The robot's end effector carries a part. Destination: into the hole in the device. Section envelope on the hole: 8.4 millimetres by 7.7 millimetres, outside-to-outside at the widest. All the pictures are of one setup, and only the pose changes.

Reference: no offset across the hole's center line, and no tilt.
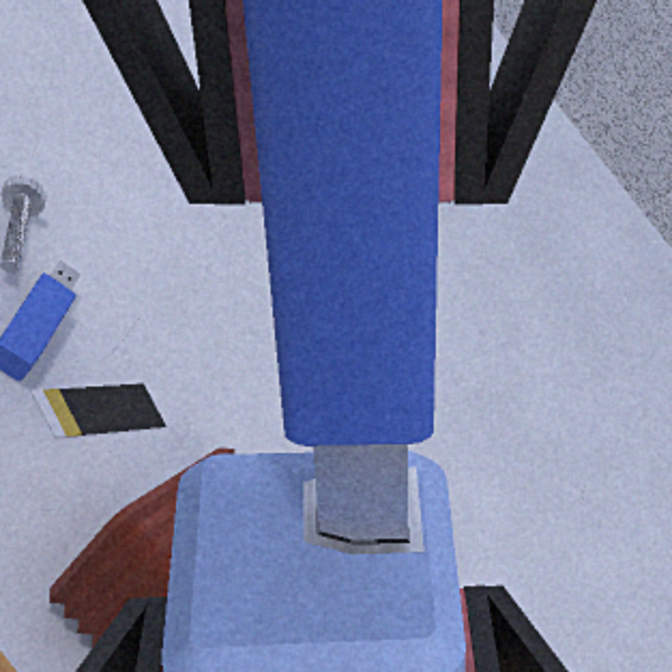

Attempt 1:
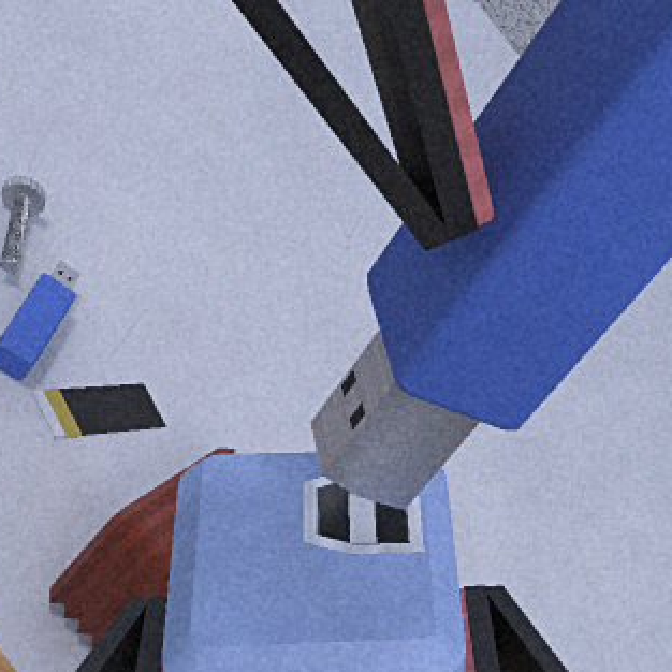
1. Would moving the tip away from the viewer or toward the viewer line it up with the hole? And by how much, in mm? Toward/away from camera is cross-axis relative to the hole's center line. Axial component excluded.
3.2 mm away
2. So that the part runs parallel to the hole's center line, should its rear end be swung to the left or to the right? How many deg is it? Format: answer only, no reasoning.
33 degrees left
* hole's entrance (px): x=362, y=510
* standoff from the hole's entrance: 8.0 mm
